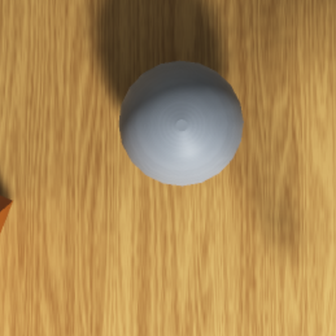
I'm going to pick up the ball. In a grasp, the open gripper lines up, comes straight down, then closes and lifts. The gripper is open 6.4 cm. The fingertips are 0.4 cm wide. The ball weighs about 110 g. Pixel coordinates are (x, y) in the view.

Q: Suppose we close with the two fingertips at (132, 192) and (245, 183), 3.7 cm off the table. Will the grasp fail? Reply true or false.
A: true
